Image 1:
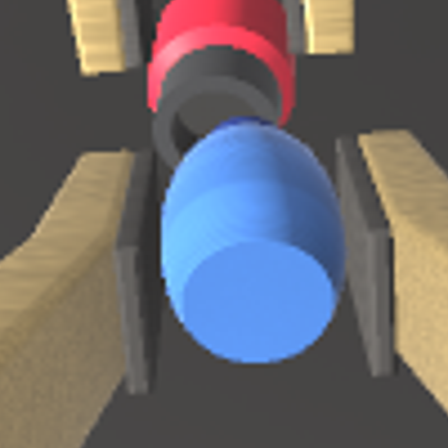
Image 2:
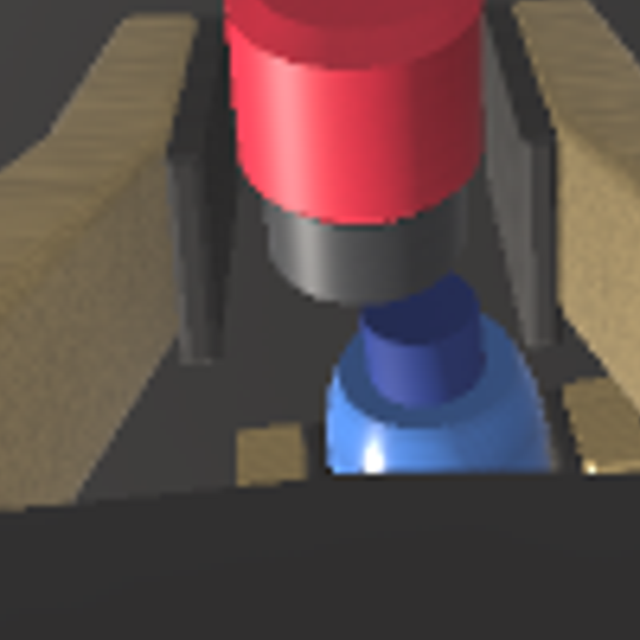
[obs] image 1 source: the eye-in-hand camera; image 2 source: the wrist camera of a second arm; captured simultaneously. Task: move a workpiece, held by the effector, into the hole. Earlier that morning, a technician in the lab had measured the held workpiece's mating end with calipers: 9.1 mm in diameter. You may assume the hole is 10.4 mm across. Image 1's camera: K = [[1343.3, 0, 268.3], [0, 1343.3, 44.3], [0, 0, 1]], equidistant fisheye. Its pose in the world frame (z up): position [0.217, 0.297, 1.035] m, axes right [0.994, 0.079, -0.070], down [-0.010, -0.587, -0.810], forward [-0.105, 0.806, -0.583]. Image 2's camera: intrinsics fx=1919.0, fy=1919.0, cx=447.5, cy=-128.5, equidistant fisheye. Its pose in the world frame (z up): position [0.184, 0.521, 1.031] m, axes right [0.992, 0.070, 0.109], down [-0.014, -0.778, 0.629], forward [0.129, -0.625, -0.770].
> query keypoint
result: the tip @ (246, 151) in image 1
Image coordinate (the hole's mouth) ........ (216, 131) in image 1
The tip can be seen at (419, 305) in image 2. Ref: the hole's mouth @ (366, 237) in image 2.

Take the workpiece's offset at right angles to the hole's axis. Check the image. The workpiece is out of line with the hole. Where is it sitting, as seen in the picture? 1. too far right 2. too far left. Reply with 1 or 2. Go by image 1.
1
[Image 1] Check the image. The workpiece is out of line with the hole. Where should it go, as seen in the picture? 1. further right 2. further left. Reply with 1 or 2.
2
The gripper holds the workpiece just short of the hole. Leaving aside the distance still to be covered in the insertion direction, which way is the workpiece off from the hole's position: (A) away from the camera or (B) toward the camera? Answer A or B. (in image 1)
B
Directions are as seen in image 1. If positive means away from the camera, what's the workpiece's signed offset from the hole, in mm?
-1.8 mm
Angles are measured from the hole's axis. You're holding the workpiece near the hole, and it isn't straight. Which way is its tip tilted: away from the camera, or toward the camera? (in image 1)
away
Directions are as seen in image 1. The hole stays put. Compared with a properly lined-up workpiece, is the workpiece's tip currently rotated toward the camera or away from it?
The tip is rotated 2° away from the camera.
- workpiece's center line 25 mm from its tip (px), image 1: (256, 287)
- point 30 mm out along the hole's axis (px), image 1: (199, 298)
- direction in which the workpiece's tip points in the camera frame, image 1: [-0.05, -0.43, 0.90]
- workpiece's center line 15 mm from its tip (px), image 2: (437, 439)
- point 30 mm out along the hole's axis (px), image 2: (380, 497)
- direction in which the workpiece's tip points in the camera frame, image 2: [-0.09, -0.86, -0.50]
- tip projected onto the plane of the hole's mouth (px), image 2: (417, 244)
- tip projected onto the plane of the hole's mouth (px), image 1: (248, 120)
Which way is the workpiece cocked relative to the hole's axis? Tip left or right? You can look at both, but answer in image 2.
left
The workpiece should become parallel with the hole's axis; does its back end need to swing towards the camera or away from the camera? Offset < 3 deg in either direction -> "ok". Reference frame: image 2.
ok
